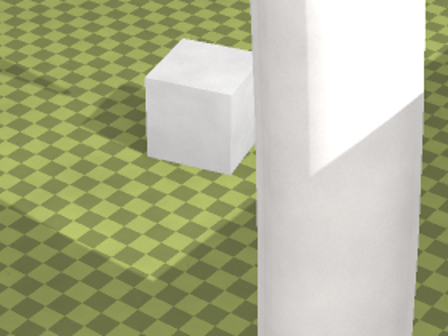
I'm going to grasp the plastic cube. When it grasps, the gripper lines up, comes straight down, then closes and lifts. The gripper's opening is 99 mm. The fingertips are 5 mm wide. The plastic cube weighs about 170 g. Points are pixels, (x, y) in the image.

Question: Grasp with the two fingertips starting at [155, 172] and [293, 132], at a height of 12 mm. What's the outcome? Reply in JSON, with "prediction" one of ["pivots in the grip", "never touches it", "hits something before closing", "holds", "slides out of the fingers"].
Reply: {"prediction": "slides out of the fingers"}
